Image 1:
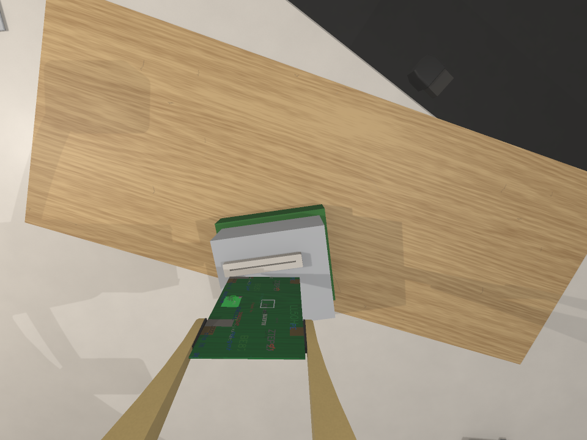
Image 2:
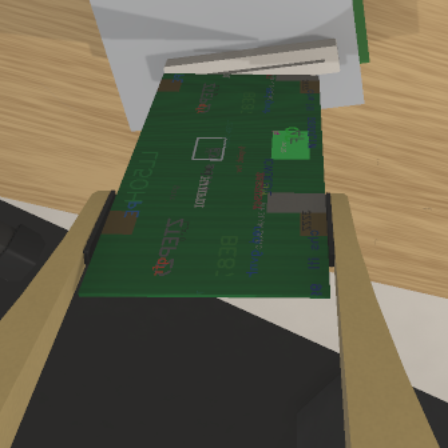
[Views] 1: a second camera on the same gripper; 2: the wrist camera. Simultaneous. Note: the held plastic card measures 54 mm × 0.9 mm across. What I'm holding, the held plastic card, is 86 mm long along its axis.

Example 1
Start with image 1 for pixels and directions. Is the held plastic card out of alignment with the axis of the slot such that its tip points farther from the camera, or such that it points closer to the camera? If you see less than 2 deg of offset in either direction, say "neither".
neither
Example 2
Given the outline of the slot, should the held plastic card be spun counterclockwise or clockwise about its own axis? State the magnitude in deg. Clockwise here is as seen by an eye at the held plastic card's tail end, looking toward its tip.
counterclockwise, 9.0 deg
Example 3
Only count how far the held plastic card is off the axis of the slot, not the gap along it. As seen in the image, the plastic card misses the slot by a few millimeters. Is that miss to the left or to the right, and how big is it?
To the right, 3.7 mm
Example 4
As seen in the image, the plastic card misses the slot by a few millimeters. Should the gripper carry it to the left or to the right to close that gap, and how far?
To the left, 3.7 mm
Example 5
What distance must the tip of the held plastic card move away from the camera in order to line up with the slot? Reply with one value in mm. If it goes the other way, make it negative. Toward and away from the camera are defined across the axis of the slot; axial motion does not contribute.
-4.1
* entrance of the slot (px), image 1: (262, 265)
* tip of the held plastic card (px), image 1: (264, 277)
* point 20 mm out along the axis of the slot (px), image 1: (259, 276)
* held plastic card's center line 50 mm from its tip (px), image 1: (256, 314)
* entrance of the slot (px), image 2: (251, 69)
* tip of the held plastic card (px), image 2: (241, 74)
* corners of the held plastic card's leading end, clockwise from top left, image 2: (167, 73), (315, 74), (315, 76), (168, 75)
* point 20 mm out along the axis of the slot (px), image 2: (247, 101)
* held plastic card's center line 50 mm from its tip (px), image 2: (224, 176)
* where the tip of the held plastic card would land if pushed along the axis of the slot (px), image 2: (244, 58)
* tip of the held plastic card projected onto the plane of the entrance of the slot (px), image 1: (266, 271)
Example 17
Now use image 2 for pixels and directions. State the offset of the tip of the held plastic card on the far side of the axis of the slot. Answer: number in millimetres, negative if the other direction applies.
-4.3
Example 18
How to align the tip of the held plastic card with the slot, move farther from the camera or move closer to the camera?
farther
